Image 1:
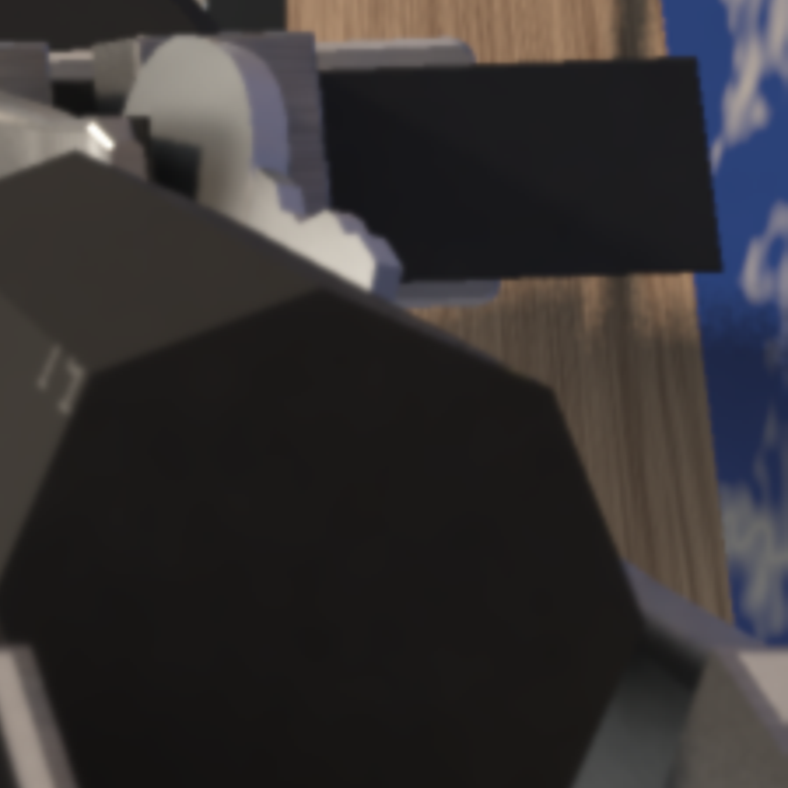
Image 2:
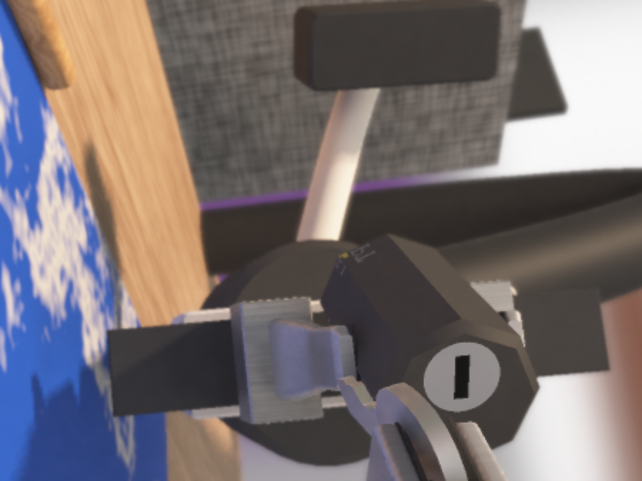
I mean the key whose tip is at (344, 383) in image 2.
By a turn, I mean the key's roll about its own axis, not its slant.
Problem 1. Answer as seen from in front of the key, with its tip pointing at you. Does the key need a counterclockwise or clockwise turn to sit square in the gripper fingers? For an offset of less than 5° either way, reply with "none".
counterclockwise

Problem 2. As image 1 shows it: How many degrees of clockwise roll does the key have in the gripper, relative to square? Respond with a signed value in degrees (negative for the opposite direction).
14
